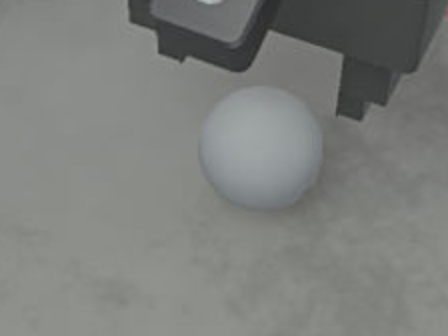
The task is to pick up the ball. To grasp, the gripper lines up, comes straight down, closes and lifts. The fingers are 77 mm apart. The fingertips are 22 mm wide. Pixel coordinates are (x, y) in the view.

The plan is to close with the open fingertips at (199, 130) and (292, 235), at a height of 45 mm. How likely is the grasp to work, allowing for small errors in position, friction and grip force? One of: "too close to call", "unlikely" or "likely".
unlikely
